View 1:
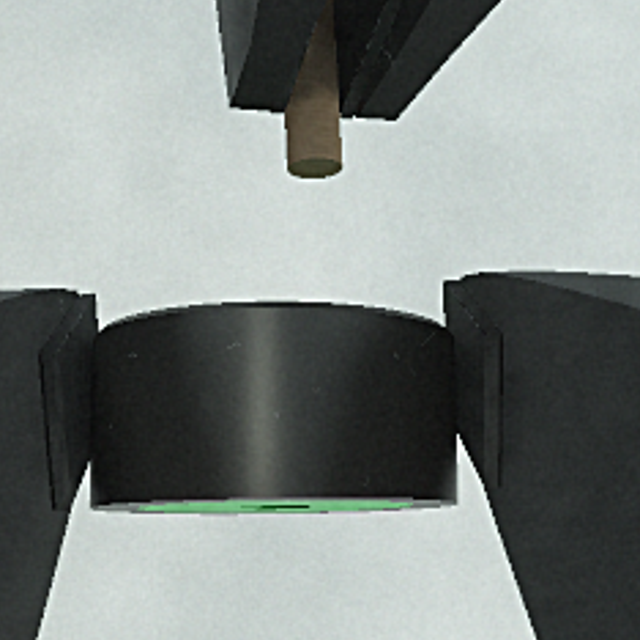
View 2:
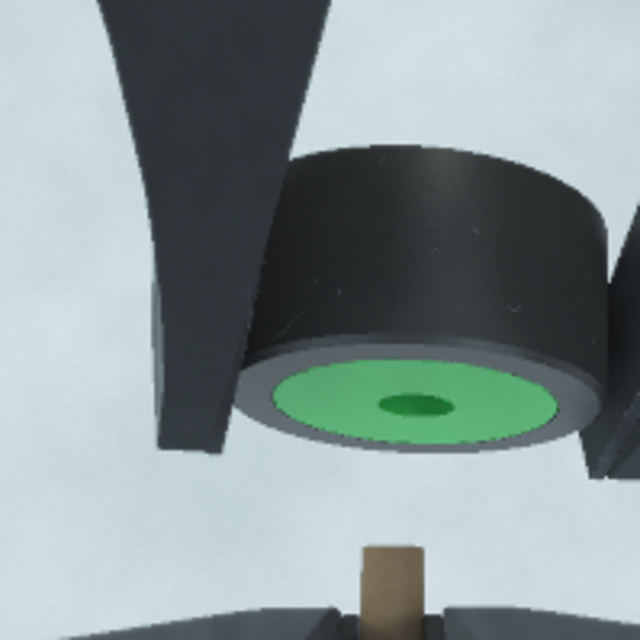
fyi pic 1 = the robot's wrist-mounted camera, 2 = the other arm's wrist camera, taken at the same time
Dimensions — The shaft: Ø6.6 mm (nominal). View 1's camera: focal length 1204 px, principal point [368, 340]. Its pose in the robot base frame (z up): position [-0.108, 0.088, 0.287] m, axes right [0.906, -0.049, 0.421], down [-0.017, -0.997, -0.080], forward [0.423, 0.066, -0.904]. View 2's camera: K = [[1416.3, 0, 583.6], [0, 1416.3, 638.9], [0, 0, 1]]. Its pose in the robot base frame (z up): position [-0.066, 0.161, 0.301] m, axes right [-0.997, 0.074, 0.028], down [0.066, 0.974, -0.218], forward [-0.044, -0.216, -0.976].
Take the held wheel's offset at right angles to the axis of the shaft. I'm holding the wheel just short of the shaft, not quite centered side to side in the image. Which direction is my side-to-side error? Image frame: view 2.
Rightward.

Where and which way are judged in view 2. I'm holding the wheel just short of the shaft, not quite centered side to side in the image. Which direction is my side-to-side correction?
Leftward.

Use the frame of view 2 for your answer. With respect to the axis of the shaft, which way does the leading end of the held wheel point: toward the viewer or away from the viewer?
Toward

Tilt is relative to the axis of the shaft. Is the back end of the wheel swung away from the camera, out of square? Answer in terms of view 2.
Yes

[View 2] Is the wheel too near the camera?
No

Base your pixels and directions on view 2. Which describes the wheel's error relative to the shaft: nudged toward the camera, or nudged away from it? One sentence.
It's nudged away from the camera.

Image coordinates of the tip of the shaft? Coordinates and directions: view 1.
[314, 168]

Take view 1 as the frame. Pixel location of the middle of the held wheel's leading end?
[275, 337]

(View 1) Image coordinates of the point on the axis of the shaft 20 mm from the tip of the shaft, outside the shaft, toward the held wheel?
[323, 332]

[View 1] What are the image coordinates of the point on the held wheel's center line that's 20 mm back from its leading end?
[276, 502]

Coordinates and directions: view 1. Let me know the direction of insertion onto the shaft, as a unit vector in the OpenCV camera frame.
[-0.06, -0.97, 0.24]

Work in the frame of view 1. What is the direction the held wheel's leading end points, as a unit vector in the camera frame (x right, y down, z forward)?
[-0.02, -0.98, 0.18]

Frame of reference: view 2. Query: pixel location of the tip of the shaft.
[392, 548]

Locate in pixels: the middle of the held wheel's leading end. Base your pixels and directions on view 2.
[416, 406]

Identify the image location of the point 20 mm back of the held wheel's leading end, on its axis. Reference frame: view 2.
[420, 239]

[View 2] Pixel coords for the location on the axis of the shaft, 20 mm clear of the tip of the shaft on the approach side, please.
[393, 361]

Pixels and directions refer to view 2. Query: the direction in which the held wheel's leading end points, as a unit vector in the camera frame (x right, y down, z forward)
[0.00, 0.99, -0.13]

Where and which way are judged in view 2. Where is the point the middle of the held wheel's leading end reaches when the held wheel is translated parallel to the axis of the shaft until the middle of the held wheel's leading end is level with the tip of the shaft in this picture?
[416, 560]

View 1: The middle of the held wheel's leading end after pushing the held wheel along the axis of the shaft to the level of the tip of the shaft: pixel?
[270, 199]

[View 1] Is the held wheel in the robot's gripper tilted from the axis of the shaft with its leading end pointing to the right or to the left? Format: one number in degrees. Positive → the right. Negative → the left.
2.2

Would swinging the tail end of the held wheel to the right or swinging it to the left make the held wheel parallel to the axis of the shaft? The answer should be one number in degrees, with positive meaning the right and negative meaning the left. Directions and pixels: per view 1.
2.2
